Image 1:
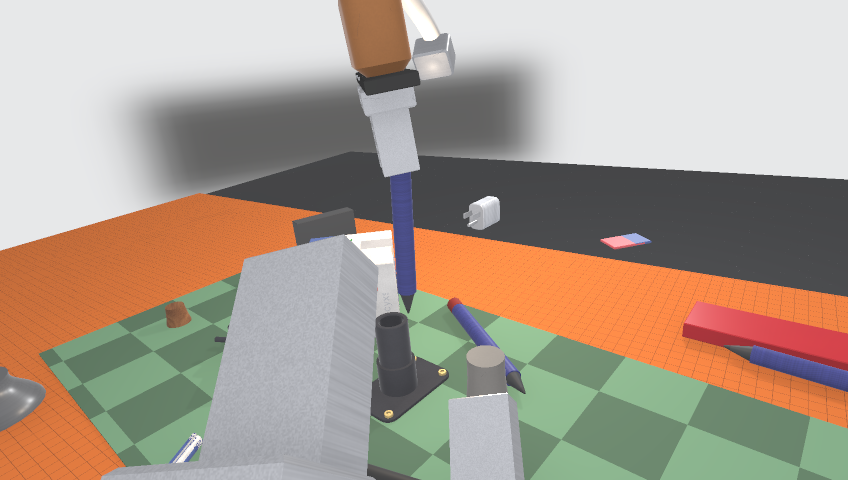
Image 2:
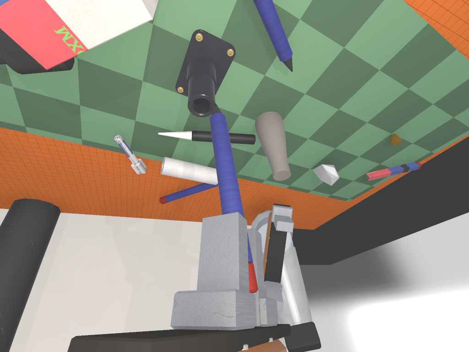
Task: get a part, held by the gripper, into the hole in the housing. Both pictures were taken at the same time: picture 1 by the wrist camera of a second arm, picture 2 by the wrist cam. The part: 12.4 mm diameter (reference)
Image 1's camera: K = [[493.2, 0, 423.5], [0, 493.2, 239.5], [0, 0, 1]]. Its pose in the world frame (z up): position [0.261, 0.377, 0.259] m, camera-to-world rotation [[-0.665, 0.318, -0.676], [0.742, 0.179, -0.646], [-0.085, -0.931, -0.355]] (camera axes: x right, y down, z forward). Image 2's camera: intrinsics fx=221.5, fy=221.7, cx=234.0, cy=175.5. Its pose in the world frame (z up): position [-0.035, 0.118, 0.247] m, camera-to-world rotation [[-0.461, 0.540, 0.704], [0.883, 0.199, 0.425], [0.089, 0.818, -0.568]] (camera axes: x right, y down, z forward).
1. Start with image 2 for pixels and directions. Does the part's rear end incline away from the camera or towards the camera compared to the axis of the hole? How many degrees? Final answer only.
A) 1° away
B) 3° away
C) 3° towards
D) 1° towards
B
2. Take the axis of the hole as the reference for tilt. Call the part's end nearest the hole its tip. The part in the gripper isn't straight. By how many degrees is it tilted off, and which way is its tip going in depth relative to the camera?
3°, tip toward the camera
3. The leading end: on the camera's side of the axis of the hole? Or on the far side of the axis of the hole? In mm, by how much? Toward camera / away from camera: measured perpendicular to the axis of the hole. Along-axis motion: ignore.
camera's side, 5 mm
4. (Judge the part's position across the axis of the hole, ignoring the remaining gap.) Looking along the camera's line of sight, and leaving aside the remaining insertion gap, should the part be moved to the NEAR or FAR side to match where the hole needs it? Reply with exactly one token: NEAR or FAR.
FAR
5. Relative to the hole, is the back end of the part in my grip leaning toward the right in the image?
Yes
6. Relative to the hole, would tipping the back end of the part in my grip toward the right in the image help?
No
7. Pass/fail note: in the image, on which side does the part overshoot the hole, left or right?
Right
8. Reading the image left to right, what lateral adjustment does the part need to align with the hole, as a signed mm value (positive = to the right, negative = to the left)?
-11 mm
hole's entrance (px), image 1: (390, 320)
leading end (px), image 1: (408, 312)
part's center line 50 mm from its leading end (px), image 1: (404, 244)
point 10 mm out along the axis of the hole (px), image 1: (389, 306)
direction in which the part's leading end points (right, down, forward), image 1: [0.04, 0.91, 0.42]
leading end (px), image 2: (215, 103)
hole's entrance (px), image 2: (201, 106)
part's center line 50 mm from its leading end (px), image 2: (223, 154)
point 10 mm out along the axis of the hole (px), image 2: (201, 115)
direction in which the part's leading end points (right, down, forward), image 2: [-0.15, -0.84, 0.52]
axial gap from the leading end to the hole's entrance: 3 mm
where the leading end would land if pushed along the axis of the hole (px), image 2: (215, 101)
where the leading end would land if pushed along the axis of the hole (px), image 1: (408, 317)
